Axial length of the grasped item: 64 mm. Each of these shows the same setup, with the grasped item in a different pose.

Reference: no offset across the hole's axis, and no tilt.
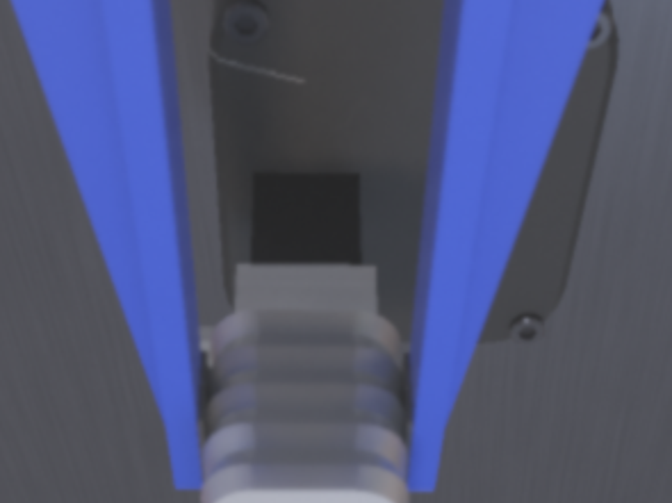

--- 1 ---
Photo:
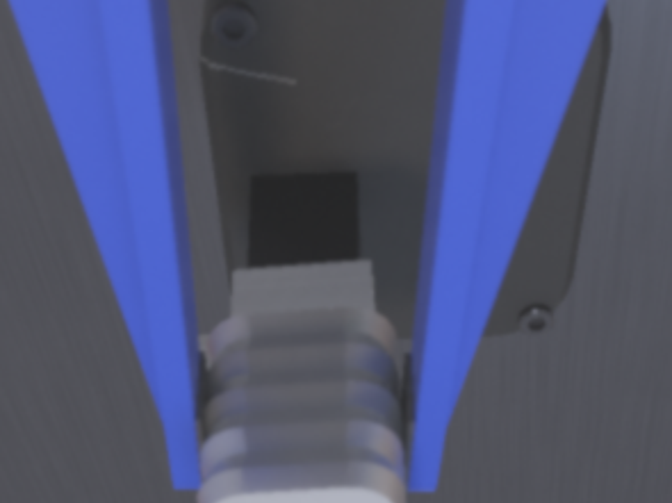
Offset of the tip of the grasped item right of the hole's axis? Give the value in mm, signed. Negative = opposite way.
0
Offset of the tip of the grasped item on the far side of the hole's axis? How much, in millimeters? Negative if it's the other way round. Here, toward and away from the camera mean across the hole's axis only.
0
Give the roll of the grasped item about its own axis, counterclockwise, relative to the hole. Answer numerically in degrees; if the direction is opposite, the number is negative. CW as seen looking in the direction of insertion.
3
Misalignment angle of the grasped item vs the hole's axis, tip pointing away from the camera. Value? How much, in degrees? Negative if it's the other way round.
0
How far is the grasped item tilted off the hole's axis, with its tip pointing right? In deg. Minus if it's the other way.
0

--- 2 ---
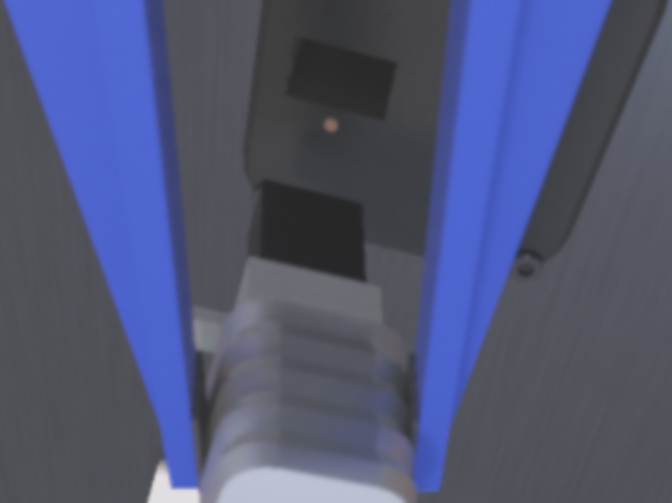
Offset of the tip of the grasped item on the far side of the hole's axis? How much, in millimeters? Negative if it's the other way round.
12
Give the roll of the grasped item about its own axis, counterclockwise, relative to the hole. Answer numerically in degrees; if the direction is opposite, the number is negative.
-6
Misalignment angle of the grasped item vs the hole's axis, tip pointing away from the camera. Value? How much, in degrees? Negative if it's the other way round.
5
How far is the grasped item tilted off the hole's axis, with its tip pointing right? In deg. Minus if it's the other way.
-9

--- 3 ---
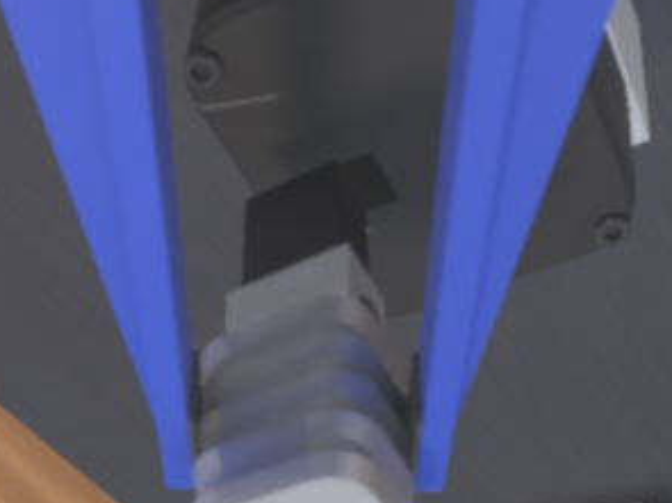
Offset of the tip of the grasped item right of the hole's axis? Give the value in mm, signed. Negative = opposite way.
-5
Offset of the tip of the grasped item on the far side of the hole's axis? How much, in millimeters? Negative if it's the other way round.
-7
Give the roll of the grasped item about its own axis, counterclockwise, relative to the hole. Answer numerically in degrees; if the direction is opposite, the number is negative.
0
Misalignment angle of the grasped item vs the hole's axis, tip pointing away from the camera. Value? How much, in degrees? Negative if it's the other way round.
2
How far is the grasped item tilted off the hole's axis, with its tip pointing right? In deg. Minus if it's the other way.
-4

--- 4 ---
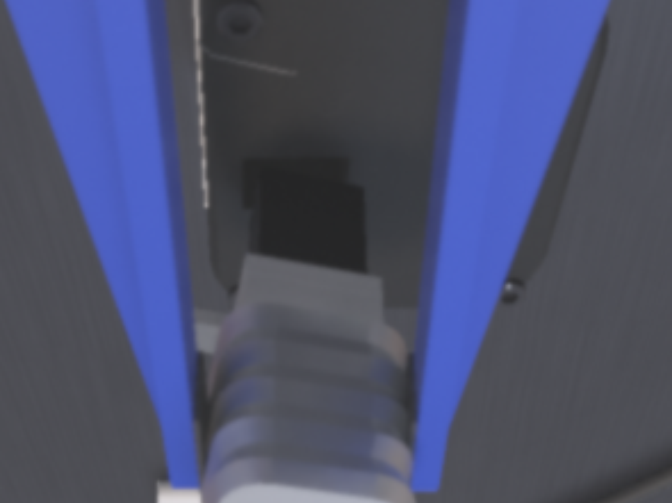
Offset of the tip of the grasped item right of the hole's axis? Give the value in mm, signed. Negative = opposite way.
1
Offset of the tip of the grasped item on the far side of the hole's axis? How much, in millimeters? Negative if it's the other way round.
1
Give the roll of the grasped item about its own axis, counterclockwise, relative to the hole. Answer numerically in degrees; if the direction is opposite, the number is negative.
-11
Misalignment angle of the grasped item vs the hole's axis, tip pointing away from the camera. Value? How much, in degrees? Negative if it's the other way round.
7
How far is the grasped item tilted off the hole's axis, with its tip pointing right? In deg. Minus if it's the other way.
3

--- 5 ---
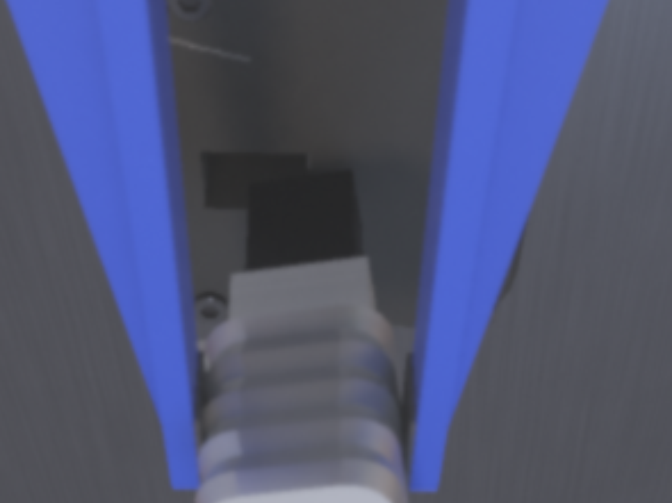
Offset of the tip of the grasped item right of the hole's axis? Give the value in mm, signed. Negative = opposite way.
8
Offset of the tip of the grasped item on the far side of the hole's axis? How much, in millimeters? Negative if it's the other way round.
1
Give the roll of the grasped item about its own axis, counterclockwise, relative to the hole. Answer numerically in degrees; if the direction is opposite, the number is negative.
11
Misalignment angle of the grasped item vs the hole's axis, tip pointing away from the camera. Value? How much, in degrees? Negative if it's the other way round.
0
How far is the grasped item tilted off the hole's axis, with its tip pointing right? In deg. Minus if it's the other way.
0

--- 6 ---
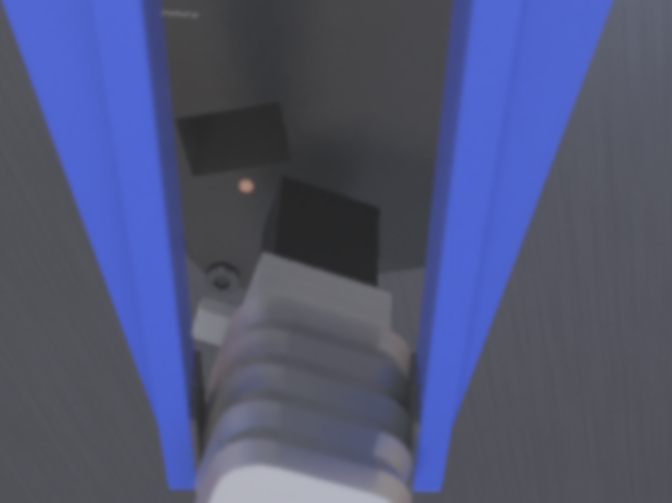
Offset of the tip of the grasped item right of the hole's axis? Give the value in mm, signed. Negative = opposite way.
13
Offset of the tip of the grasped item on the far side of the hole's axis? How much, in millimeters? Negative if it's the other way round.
7
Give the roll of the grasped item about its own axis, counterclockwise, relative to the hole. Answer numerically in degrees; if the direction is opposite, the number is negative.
-29
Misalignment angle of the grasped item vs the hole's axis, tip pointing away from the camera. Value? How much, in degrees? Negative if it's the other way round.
2
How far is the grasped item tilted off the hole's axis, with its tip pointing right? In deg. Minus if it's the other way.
3

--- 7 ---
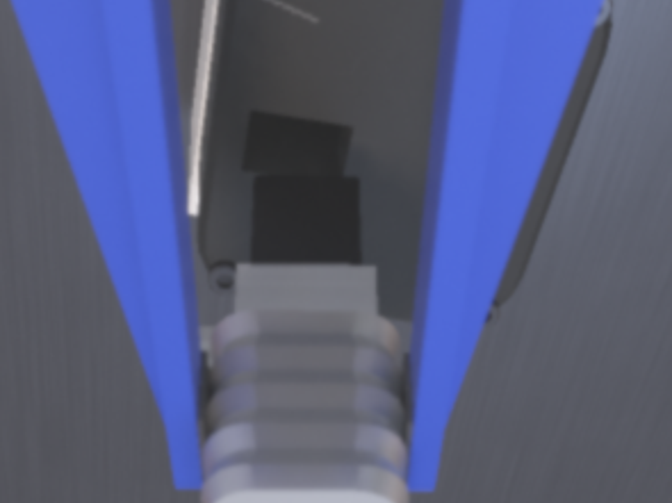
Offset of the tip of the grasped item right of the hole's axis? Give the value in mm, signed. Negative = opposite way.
1
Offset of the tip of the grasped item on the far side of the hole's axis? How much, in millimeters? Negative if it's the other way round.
3
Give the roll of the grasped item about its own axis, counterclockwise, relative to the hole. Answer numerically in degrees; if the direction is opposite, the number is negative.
10
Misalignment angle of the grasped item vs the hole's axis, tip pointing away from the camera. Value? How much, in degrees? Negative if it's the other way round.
-5
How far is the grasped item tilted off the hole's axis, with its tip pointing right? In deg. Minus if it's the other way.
3
